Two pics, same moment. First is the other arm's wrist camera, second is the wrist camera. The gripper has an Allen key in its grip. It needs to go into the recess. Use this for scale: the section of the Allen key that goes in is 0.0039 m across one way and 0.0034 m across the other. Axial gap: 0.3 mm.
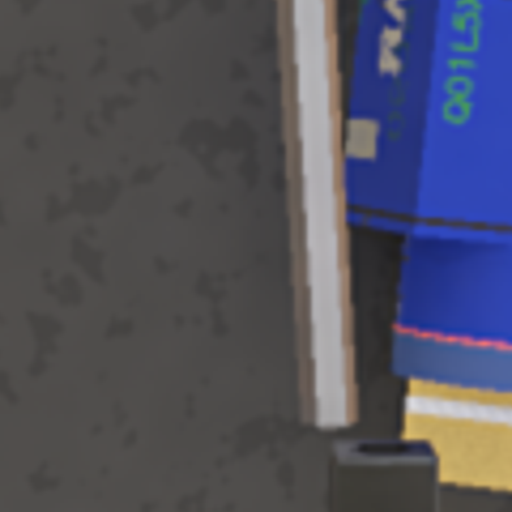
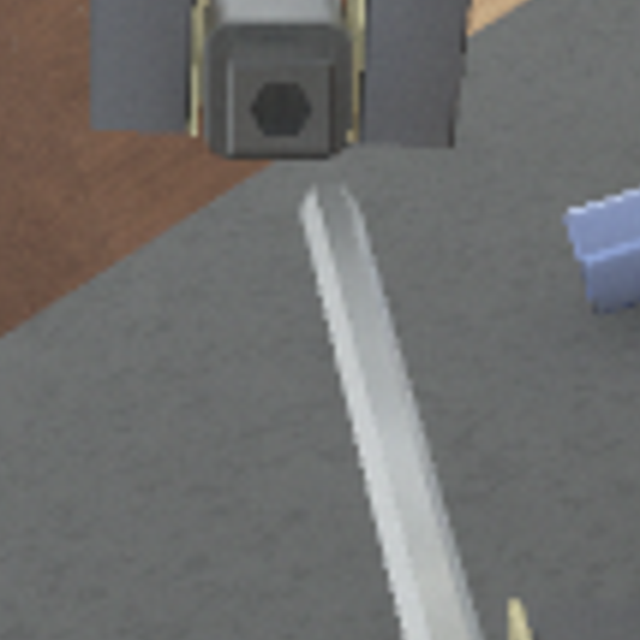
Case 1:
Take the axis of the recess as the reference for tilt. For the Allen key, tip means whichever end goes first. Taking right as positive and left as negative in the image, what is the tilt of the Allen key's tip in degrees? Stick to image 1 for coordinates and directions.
3°
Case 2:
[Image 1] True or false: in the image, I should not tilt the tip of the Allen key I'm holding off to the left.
False
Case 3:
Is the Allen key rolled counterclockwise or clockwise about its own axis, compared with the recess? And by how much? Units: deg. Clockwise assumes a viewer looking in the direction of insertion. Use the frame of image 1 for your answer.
5° counterclockwise
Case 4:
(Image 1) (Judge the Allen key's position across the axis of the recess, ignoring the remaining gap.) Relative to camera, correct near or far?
Near
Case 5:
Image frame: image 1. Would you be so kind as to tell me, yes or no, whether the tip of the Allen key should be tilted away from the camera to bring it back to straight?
Yes
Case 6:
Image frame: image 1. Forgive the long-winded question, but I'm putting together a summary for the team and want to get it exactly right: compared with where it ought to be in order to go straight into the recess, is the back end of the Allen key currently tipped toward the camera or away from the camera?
Away
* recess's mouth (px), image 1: [382, 448]
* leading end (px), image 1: [329, 426]
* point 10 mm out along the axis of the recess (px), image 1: [381, 297]
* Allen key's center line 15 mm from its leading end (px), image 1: [317, 205]
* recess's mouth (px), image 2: [281, 109]
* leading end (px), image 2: [329, 206]
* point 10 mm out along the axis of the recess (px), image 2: [286, 143]
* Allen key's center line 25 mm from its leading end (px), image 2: [365, 343]
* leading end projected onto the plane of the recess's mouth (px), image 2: [328, 205]
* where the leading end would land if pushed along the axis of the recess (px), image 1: [329, 430]
